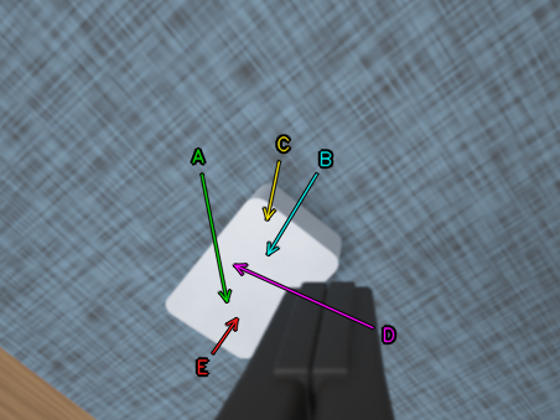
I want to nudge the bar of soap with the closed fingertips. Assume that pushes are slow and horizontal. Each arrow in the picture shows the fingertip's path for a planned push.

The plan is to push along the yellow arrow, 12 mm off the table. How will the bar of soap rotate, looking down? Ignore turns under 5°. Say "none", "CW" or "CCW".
none
